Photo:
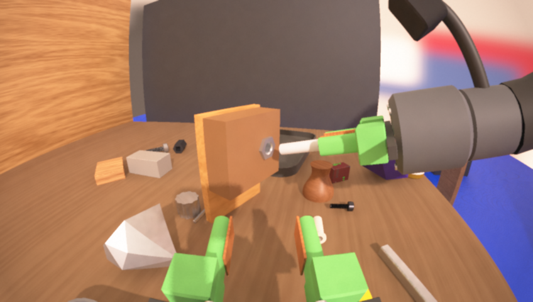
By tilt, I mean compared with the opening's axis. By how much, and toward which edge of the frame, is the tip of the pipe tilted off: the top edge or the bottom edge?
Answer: 17° toward the bottom edge

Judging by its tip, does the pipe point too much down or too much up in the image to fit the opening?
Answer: down

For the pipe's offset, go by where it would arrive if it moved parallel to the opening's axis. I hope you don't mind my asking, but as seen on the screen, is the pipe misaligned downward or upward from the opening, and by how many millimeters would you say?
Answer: Upward, 1.6 mm

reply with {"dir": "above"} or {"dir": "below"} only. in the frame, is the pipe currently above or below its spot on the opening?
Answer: {"dir": "above"}

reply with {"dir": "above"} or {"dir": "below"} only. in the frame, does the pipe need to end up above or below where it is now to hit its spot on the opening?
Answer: {"dir": "below"}
